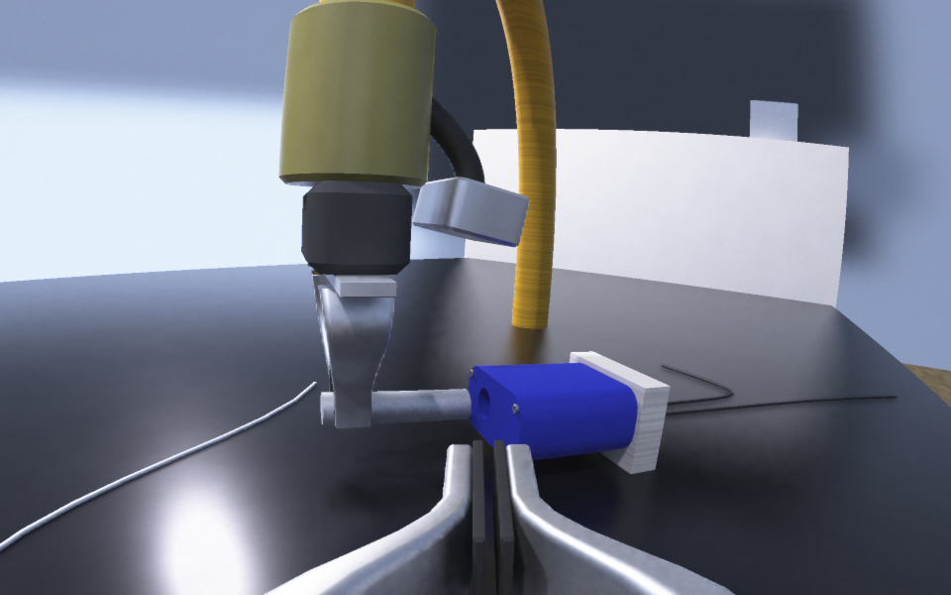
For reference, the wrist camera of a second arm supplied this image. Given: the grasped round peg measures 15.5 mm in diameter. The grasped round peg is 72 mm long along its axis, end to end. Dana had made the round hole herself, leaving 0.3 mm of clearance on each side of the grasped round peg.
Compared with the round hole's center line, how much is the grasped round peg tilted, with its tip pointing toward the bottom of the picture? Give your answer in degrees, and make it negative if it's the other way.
0
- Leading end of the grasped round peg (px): (465, 404)
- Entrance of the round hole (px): (484, 403)
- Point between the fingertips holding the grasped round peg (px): (350, 420)
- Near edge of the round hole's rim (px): (490, 403)
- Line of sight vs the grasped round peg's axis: 70 degrees
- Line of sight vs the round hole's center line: 68 degrees
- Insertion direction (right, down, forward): [0.93, 0.02, 0.36]
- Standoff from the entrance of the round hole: 10.0 mm
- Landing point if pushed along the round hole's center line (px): (484, 403)
